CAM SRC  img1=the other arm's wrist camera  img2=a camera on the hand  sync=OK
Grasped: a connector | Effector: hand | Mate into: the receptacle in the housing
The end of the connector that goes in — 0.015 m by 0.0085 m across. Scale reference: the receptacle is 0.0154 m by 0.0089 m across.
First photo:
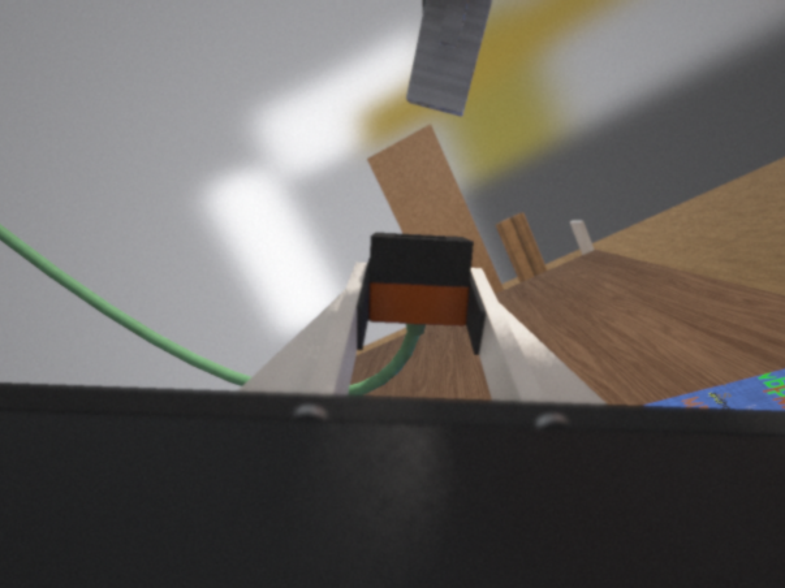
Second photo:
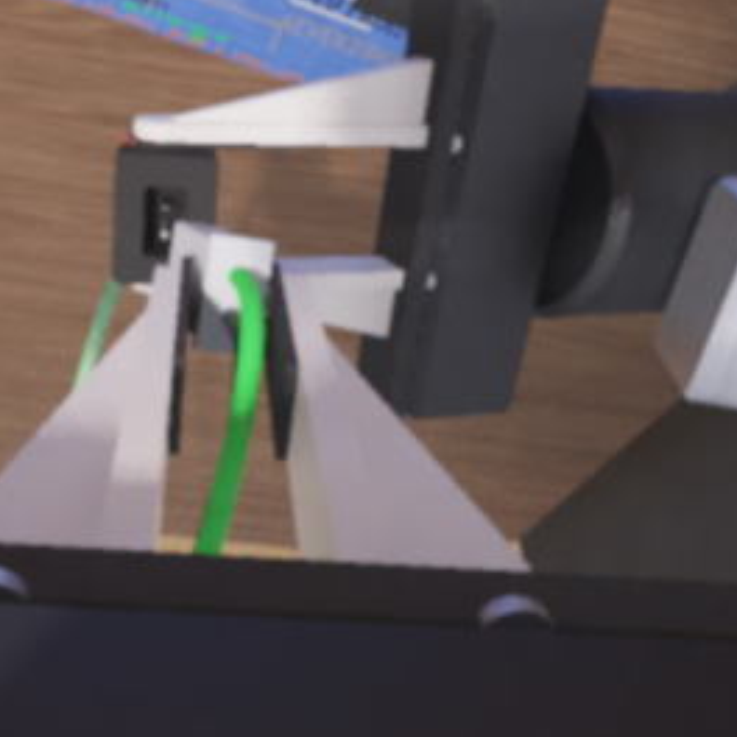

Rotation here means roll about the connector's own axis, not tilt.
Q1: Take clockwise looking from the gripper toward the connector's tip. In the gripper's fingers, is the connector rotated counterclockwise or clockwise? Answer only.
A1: Clockwise
